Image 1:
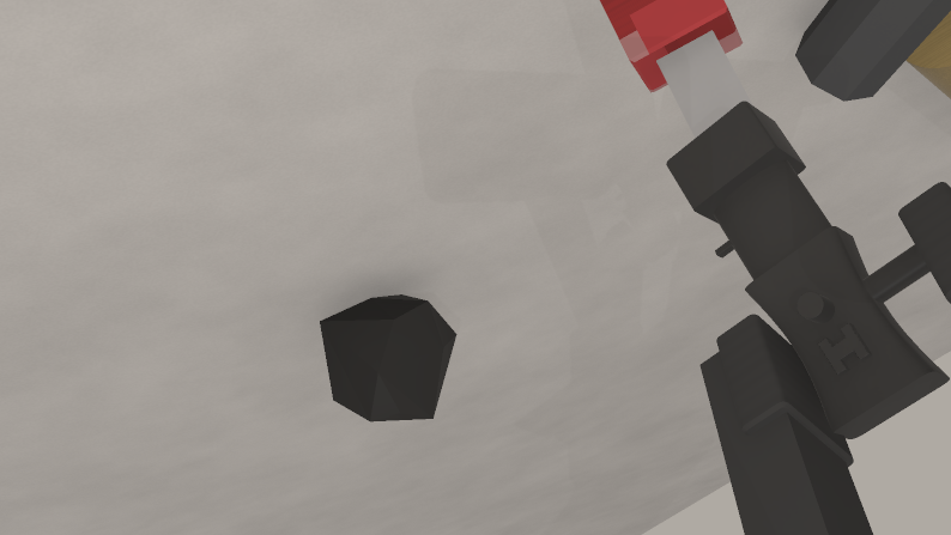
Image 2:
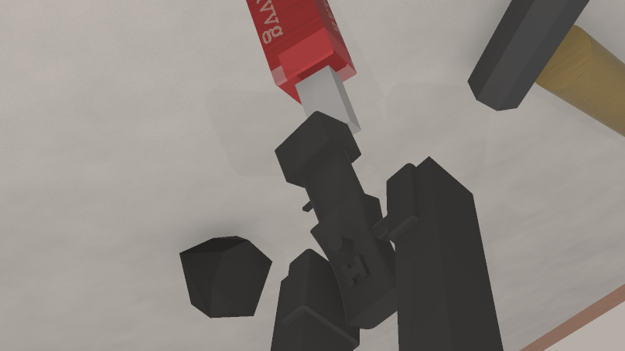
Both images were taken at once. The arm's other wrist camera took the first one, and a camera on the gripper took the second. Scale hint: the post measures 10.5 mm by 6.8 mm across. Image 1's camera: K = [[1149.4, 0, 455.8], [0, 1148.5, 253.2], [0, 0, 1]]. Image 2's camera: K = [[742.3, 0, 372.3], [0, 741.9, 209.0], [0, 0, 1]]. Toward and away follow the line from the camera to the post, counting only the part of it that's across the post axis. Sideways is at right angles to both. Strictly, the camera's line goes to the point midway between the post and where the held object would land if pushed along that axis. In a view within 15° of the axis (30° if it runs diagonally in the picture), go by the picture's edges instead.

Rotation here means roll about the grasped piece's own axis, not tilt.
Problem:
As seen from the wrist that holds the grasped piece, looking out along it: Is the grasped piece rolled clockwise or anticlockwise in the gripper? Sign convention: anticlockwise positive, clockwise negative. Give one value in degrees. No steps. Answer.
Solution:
0
